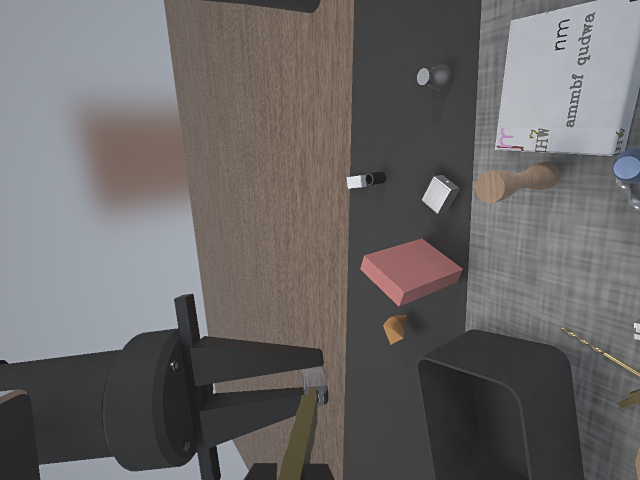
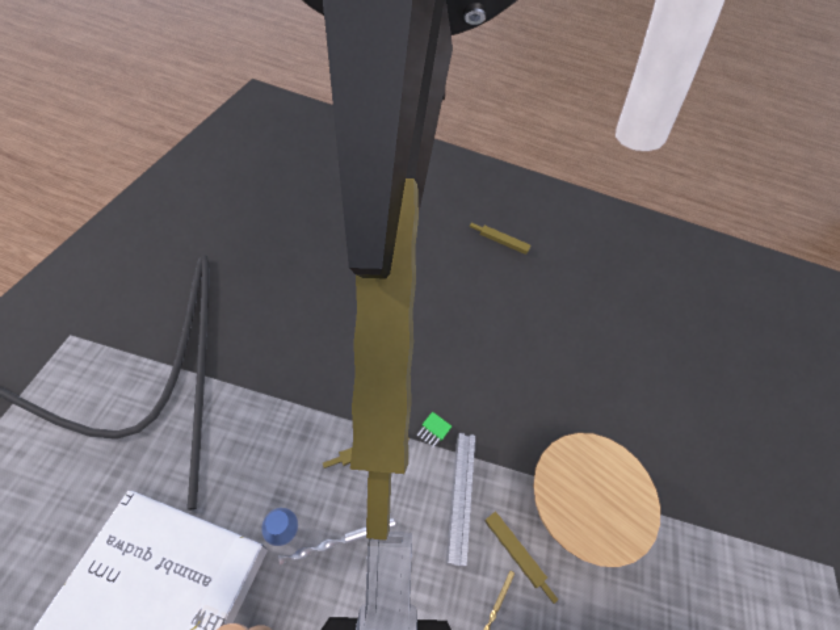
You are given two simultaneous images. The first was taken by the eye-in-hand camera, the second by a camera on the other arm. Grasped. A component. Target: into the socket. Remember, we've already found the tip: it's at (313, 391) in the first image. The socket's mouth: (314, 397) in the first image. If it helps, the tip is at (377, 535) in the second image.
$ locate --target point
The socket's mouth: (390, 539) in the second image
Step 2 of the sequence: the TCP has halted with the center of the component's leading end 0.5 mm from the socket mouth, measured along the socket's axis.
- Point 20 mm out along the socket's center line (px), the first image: (315, 424)
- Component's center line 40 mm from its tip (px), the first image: (298, 457)
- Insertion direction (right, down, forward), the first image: [-0.03, -0.02, 1.00]
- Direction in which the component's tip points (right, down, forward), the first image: [0.09, -0.04, 1.00]
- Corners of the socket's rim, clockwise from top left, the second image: (379, 534), (402, 535), (402, 543), (378, 542)
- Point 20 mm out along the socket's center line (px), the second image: (394, 431)
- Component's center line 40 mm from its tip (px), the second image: (385, 323)
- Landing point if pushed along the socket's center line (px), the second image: (377, 538)
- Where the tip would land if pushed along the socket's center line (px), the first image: (313, 391)
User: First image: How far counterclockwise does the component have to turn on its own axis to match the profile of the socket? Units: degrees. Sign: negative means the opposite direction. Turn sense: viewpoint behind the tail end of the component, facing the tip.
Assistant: 8
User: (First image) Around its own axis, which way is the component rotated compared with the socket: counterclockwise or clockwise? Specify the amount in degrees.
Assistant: Clockwise, 8°
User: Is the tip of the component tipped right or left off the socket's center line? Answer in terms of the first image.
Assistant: Right
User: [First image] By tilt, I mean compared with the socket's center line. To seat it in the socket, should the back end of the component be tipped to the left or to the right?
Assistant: right
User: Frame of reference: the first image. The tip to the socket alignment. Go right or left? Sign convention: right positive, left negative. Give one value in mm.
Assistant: 0.3
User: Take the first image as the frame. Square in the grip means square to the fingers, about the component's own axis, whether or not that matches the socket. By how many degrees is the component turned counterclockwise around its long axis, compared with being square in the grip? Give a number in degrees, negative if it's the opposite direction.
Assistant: 2
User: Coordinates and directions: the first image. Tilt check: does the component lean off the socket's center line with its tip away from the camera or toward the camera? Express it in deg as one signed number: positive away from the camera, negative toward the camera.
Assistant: -1
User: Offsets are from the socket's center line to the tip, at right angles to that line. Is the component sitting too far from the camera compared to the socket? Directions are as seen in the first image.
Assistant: No
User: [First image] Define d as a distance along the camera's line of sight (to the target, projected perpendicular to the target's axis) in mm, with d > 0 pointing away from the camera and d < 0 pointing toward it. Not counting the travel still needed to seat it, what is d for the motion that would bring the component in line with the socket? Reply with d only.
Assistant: 2.4
